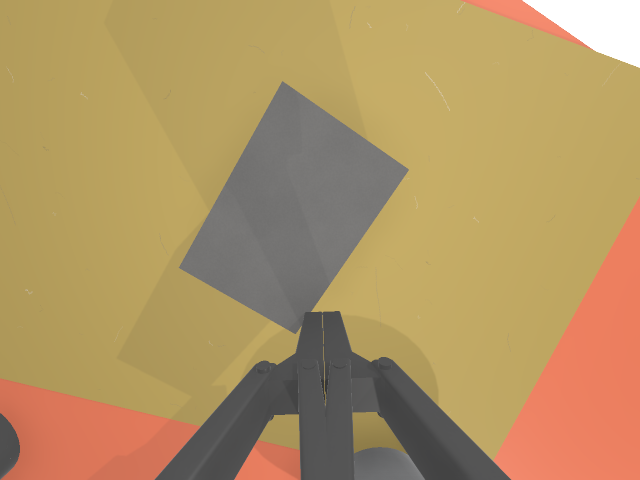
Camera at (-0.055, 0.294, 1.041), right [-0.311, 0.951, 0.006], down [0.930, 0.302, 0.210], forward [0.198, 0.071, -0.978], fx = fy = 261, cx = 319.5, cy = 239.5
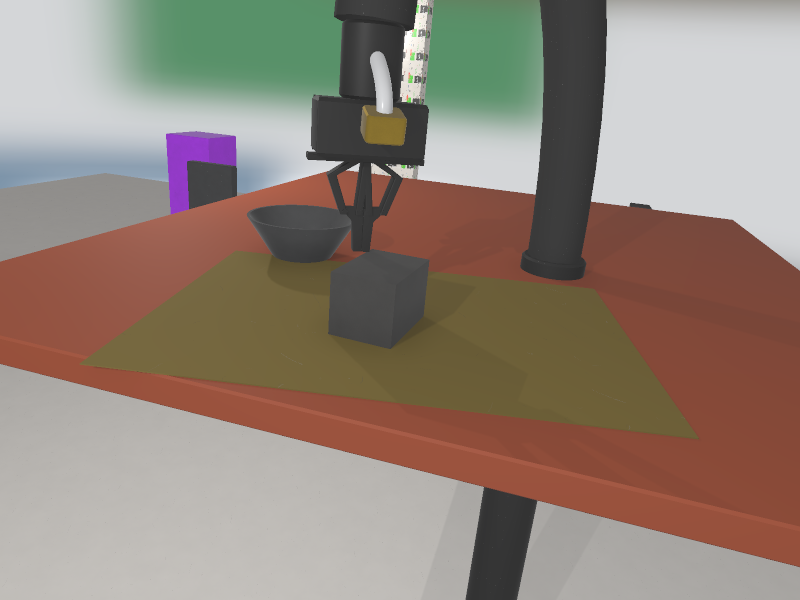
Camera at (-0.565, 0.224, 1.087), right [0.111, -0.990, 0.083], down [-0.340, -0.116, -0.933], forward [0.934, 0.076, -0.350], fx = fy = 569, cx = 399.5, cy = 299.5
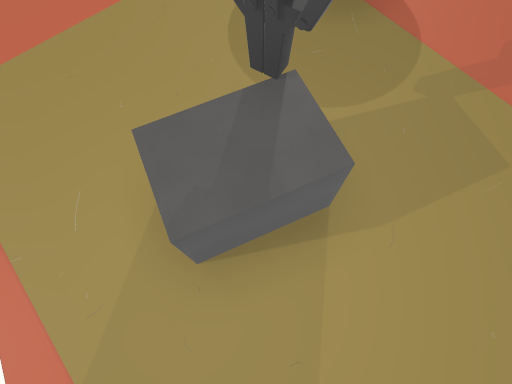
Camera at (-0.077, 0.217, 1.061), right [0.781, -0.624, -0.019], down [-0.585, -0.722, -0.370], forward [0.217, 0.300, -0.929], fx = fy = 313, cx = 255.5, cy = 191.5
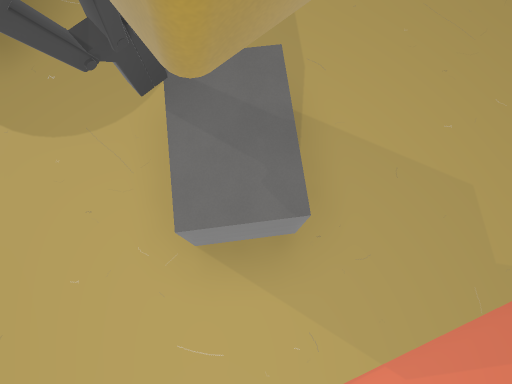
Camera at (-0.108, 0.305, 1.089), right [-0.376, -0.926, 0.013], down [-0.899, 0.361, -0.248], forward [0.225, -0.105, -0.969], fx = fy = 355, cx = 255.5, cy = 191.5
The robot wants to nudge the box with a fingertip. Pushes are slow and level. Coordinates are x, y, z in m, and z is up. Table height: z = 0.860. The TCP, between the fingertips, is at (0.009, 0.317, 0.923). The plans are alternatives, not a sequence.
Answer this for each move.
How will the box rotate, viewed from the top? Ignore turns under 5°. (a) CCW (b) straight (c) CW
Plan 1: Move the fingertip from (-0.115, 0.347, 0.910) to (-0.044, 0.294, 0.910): b
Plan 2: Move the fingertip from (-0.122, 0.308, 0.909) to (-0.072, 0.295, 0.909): b
